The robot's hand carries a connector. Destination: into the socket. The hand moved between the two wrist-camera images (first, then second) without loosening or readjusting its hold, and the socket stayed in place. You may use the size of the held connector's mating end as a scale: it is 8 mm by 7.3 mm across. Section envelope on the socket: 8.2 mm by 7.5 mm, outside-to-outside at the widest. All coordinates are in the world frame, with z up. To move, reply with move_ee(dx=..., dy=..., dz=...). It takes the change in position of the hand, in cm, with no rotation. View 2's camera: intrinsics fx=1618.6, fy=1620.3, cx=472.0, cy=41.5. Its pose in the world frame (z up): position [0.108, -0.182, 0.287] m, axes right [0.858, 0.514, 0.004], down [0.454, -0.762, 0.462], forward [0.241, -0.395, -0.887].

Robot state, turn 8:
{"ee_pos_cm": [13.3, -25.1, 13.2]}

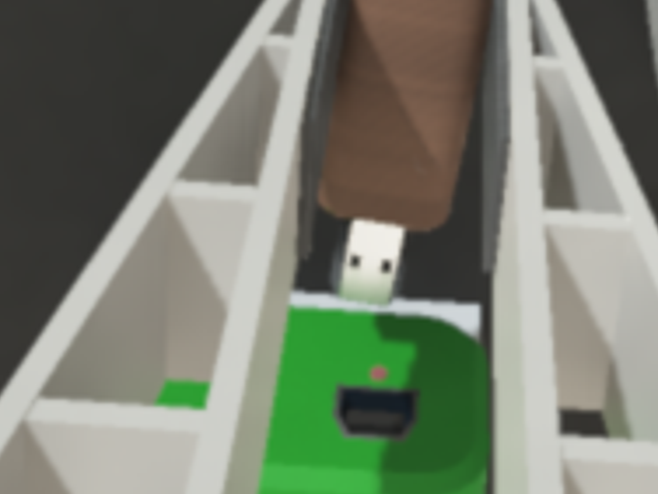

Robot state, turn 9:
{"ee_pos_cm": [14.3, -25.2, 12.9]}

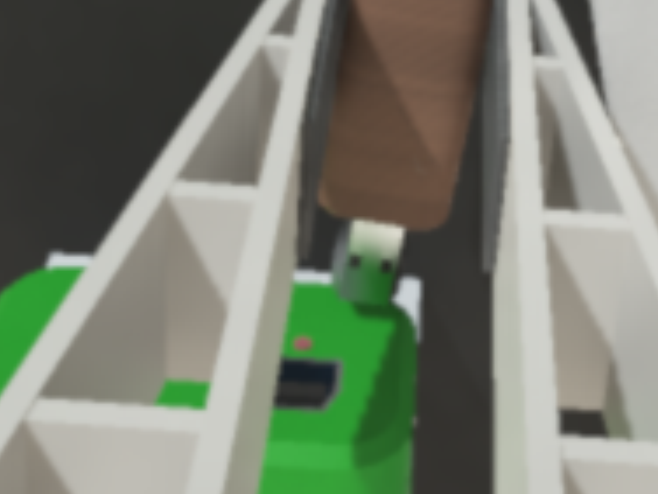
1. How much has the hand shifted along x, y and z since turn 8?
[1.0, -0.1, -0.3]
